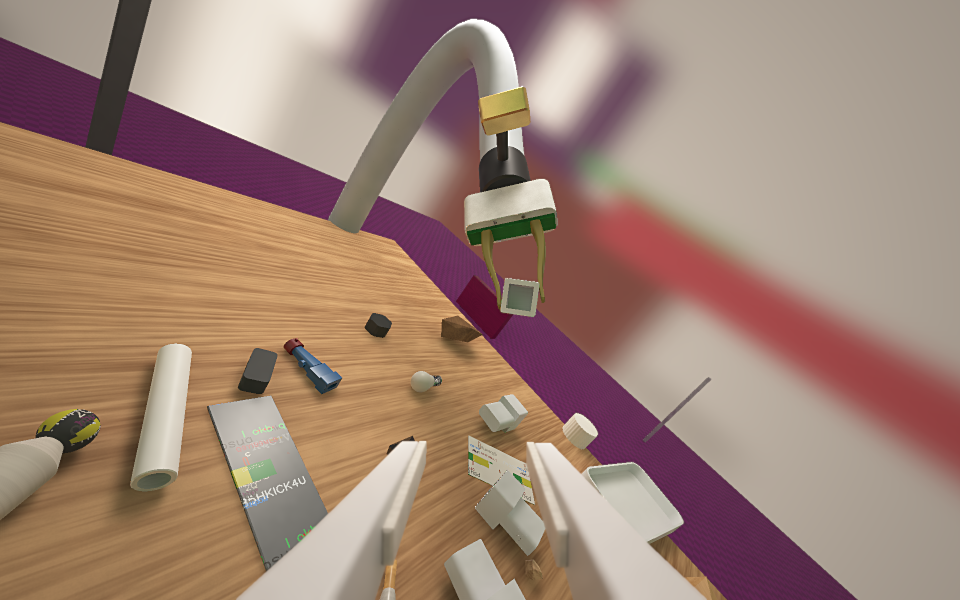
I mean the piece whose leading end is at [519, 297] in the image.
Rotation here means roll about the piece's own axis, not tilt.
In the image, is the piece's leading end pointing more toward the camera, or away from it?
Toward
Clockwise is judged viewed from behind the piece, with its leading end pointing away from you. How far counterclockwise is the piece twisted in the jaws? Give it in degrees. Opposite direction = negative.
+18
